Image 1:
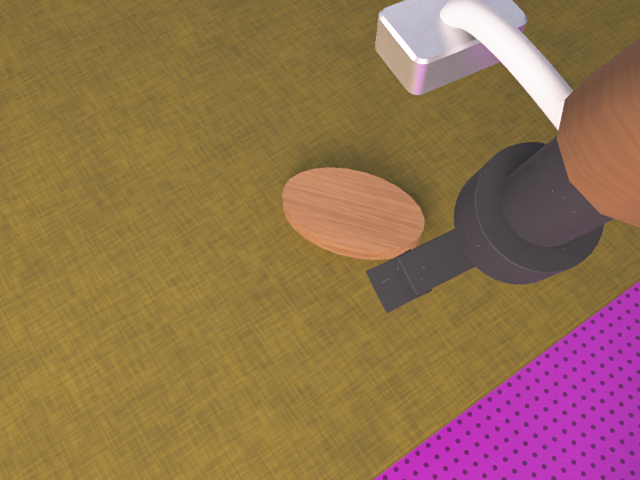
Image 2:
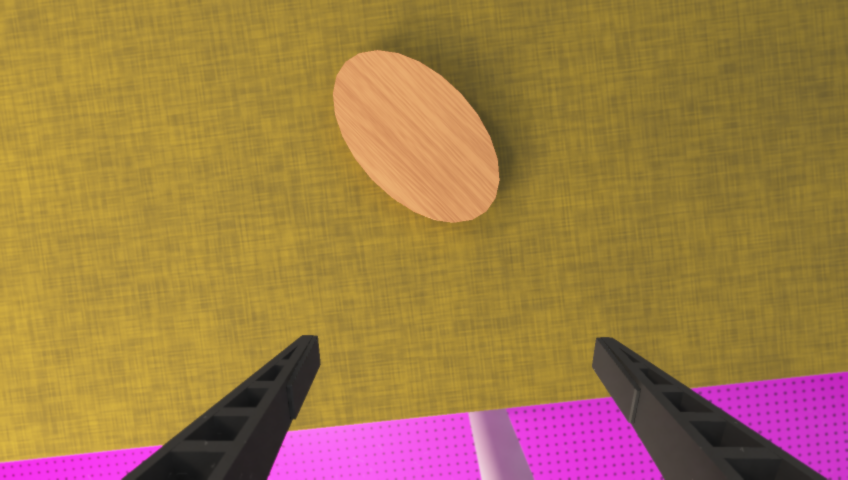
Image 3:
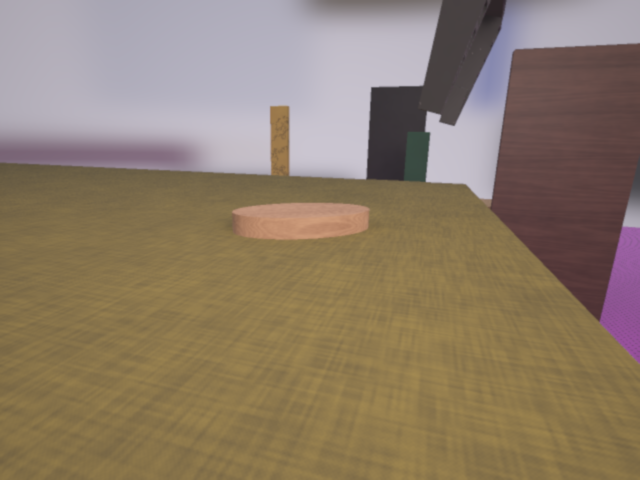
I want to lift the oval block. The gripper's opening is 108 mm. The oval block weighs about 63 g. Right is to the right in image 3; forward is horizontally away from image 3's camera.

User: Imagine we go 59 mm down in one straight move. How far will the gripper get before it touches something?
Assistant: All the way
